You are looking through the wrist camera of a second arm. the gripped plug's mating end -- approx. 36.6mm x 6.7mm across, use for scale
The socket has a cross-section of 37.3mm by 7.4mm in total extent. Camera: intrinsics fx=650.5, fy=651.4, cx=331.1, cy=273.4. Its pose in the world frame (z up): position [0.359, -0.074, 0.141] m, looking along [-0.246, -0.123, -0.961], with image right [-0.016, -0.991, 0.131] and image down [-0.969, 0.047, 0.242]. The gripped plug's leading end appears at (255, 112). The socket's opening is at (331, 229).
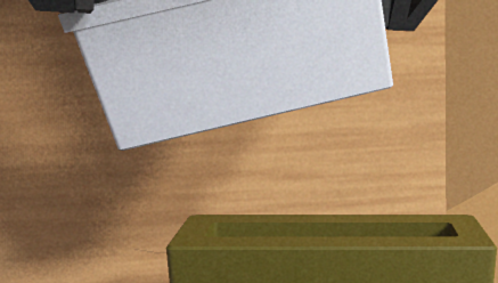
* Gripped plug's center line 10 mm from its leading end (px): (236, 35)
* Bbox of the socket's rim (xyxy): [203, 222, 459, 236]
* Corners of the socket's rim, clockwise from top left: (212, 222), (450, 222), (459, 236), (203, 236)
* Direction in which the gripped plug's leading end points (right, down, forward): [0.19, 0.84, 0.51]
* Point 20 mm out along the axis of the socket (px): (331, 92)
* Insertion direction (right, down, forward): [0.00, 0.93, 0.36]
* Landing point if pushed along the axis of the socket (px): (261, 240)

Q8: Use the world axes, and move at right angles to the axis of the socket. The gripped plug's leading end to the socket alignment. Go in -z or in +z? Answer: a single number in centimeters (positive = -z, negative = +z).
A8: 0.39

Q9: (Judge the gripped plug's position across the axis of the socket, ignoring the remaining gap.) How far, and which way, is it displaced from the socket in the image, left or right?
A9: 10.4 mm left

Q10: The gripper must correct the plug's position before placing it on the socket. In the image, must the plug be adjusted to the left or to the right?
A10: To the right

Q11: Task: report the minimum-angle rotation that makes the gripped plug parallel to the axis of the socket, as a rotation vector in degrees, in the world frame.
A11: [1, 9, -12]

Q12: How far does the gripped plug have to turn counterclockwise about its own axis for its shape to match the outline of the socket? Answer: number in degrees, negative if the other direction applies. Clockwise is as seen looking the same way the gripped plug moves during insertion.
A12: -7

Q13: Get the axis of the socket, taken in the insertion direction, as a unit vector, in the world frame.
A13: [-0.99, 0.00, -0.12]

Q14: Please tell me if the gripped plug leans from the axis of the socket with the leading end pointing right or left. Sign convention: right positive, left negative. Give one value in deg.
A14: 11

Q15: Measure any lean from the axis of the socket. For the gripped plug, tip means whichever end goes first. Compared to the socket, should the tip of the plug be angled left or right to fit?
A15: Left.

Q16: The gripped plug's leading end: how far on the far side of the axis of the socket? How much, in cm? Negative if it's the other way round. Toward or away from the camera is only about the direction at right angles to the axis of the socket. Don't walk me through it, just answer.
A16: -0.47

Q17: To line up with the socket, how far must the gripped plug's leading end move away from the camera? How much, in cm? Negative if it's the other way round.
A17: 0.47

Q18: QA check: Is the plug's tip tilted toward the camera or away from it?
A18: The tip is tilted 10° away from the camera.

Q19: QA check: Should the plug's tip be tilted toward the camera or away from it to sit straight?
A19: The tip should be tilted 10° toward the camera.
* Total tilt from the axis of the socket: 15°
